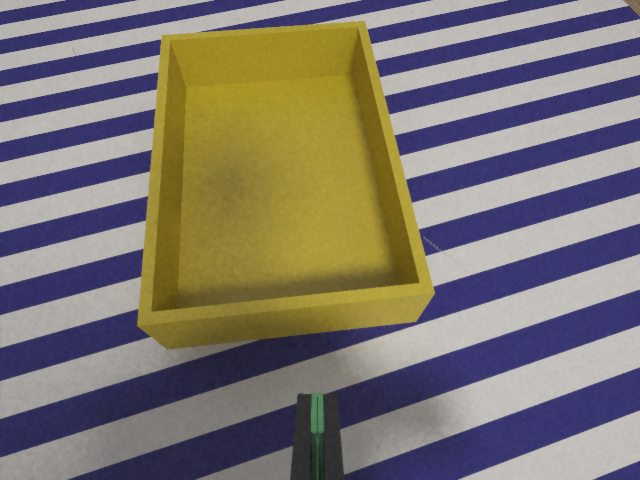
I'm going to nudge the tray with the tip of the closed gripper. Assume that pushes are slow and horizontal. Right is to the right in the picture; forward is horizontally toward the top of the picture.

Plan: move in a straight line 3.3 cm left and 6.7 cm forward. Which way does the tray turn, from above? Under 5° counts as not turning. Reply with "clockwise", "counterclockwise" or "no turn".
clockwise

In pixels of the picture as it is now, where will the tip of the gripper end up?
[227, 224]

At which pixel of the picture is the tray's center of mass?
[278, 173]

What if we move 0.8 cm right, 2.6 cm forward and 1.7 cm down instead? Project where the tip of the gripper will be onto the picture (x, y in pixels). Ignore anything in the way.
[339, 348]

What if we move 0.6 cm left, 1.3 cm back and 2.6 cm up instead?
[289, 468]
